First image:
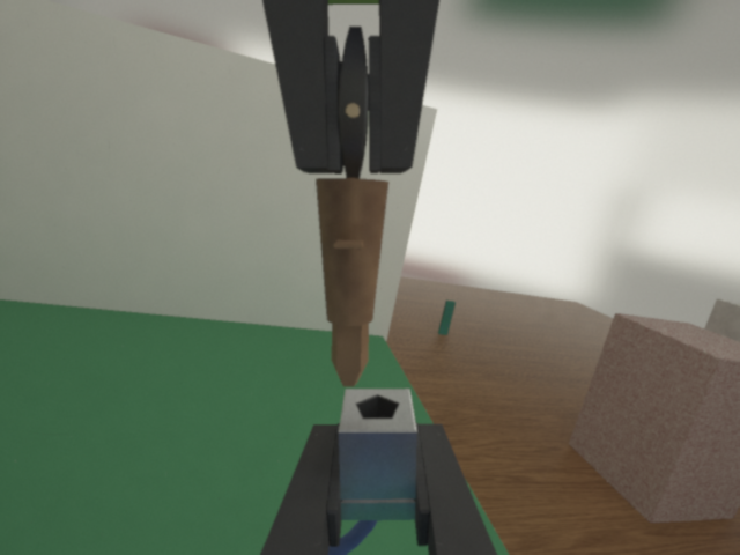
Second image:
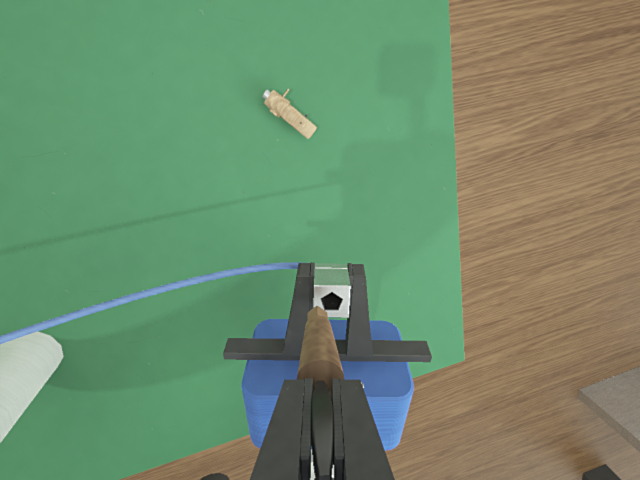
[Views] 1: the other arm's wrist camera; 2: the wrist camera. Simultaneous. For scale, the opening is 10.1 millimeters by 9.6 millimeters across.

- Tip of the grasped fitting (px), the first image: (349, 383)
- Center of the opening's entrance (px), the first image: (377, 407)
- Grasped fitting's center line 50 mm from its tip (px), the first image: (353, 161)
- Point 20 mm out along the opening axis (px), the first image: (377, 327)
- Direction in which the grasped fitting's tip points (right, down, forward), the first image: [-0.03, 0.98, 0.18]
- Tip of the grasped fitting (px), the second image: (317, 309)
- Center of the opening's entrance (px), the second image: (331, 302)
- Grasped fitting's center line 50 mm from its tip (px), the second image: (320, 398)
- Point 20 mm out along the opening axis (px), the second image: (332, 329)
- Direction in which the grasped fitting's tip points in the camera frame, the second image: [-0.05, -0.32, 0.95]
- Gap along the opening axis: 6 mm
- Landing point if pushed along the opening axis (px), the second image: (317, 301)
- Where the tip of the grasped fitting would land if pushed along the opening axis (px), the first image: (349, 407)
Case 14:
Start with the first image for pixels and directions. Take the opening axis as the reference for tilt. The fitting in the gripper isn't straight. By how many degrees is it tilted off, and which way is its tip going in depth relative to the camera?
2°, tip toward the camera
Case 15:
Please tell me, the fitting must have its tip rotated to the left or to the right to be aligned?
To the right.
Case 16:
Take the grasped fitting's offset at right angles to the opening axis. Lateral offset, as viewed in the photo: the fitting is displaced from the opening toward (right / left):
Left
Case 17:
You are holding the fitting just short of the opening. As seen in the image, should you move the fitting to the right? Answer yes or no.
Yes
